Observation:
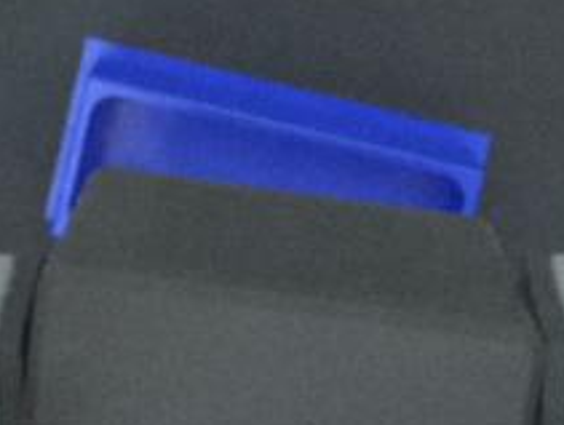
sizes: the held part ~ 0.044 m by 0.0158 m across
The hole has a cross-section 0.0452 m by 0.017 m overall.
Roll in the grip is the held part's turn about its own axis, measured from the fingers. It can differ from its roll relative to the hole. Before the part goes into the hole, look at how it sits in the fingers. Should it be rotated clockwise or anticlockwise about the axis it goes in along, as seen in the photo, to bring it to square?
It should be rotated anticlockwise.
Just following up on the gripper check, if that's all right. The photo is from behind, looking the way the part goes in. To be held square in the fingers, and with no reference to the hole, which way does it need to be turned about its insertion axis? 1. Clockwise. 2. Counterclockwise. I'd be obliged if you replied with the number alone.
2
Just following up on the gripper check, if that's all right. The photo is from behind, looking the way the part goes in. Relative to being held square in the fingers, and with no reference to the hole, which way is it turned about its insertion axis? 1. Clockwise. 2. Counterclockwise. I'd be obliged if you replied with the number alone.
1
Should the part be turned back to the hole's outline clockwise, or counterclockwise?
clockwise
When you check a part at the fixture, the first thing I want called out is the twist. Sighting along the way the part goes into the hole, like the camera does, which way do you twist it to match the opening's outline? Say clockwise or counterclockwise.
clockwise
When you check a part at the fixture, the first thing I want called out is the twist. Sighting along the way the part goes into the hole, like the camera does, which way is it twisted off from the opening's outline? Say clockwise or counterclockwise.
counterclockwise
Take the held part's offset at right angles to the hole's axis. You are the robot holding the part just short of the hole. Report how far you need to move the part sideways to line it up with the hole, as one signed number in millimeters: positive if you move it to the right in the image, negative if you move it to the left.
-1.9 mm
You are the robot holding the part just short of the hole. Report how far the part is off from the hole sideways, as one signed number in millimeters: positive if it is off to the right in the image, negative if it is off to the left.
+1.9 mm
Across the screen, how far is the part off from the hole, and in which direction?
1.9 mm to the right
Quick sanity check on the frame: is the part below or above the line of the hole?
Below
